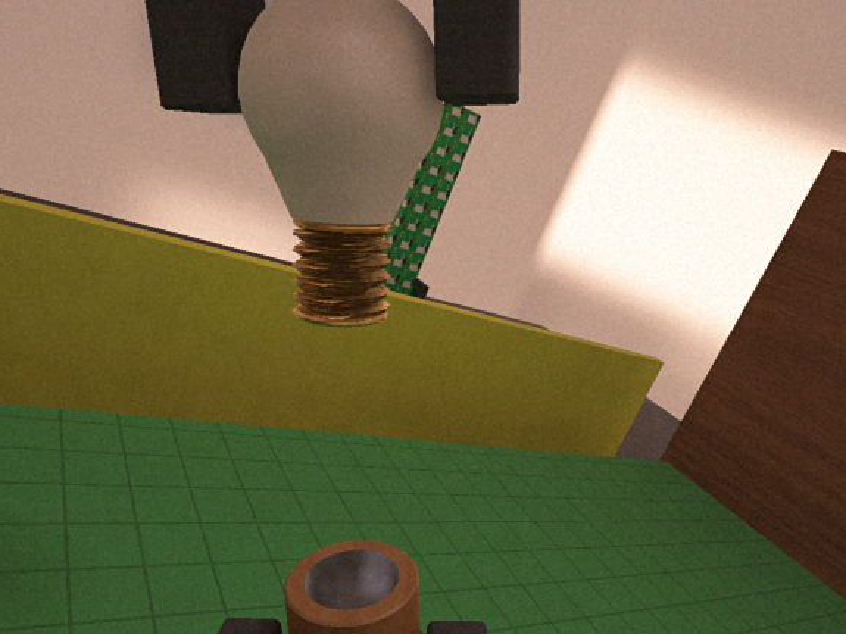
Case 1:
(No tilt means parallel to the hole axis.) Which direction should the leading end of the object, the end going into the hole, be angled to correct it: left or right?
right

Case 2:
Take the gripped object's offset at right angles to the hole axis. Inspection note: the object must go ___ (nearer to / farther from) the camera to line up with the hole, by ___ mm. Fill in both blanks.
Nearer to, 2.1 mm

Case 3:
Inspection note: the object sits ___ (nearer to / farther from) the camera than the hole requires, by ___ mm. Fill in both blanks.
Farther from, 2.1 mm

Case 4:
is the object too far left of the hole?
no

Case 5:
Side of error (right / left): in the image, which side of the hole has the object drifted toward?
Right
